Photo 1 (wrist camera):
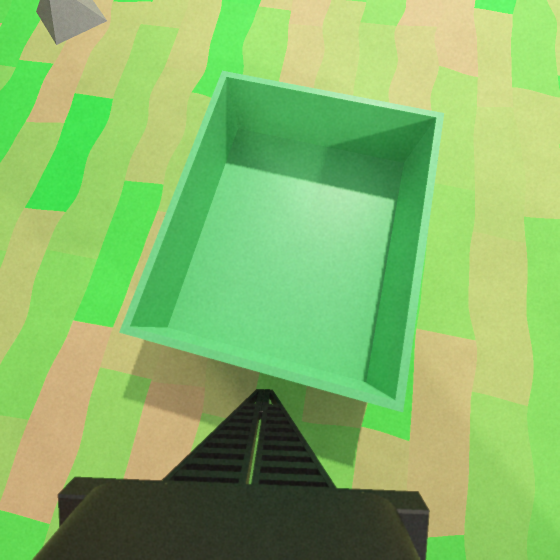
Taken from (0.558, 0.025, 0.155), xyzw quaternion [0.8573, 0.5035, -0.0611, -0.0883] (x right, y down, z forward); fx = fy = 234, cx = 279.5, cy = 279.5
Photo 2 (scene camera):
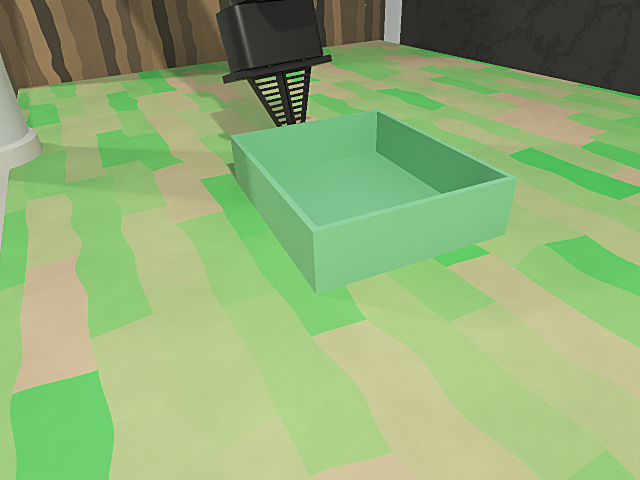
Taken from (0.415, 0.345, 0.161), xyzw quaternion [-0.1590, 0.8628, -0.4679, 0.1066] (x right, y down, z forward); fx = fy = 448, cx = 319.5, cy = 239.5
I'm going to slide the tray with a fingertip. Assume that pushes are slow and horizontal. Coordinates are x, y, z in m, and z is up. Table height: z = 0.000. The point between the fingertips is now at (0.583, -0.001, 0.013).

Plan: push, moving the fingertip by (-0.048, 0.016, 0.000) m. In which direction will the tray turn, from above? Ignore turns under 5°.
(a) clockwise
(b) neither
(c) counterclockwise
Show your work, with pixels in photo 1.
The push goes from (264, 392) to (251, 304).
In photo 1, it goes mostly up.
The center of mass is at (294, 233).
The push's line passes left of the center of mass.
Pushing up, left of the center of mass, turns it clockwise.
Answer: a
